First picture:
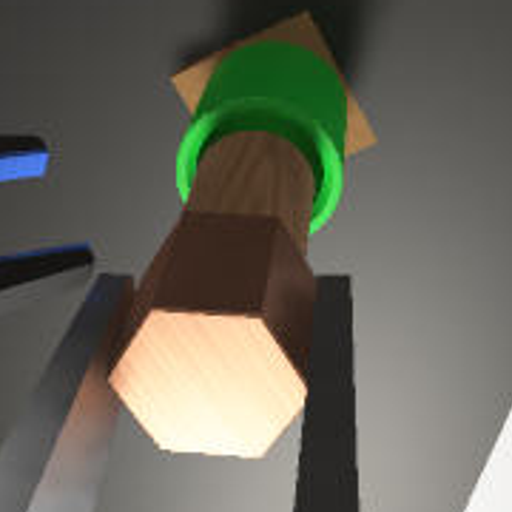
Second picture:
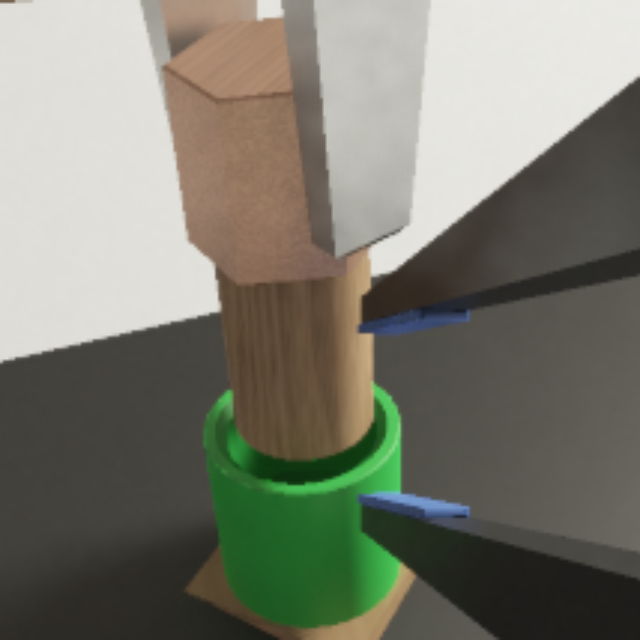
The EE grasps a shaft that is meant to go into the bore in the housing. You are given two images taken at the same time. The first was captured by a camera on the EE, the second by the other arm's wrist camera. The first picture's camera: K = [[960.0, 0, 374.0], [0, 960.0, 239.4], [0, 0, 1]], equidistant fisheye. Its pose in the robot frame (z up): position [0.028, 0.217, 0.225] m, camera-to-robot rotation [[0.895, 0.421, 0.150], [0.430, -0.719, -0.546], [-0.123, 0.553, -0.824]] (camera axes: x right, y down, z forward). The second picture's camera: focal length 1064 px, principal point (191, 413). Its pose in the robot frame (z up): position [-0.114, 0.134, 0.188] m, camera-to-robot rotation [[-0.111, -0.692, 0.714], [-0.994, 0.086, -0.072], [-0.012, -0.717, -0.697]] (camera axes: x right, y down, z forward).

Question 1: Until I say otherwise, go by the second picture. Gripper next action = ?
It's lined up and straight, so push it straight in.
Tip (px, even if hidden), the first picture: (255, 181)
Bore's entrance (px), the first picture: (258, 176)
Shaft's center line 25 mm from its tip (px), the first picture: (242, 236)
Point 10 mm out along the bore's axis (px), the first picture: (253, 196)
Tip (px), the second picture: (304, 419)
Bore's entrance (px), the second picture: (300, 424)
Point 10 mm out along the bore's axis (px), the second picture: (297, 385)
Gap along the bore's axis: 1.2 mm
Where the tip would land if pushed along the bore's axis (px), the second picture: (304, 424)
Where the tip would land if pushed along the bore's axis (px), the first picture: (256, 178)
